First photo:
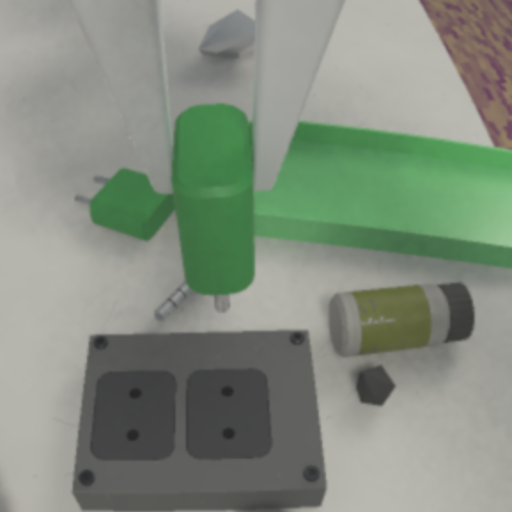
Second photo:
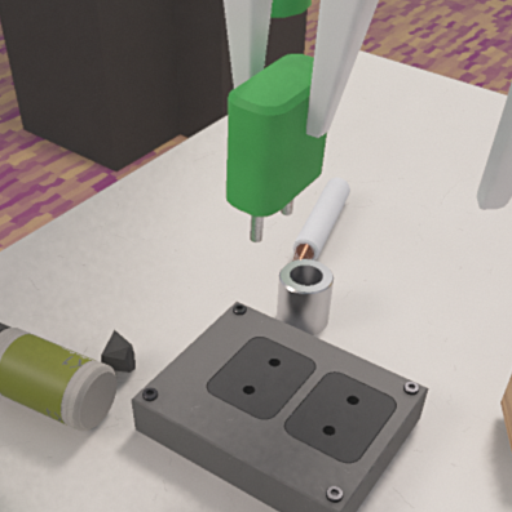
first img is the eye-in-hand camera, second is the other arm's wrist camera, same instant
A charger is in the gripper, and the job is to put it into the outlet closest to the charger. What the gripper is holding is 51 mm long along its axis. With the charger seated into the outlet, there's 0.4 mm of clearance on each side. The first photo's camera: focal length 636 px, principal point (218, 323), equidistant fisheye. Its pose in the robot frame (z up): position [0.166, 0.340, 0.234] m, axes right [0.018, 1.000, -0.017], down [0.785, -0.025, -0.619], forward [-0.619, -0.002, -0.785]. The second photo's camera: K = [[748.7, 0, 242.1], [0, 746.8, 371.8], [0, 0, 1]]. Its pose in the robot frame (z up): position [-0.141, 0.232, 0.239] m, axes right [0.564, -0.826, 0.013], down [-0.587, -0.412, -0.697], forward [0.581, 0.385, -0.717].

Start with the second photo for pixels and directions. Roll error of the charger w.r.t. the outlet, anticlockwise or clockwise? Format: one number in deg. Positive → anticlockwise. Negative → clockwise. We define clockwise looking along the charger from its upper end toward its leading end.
0
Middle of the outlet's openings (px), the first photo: (227, 412)
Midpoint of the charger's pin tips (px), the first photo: (221, 283)
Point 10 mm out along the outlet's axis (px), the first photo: (227, 398)
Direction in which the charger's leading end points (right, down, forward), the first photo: [0.05, 0.62, 0.78]
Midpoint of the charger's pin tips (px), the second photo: (271, 226)
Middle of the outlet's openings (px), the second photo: (262, 375)
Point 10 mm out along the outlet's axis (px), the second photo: (262, 358)
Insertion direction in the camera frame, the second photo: [-0.01, 0.70, 0.72]
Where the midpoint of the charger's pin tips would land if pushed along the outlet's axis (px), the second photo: (264, 378)
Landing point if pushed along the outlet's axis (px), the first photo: (224, 410)
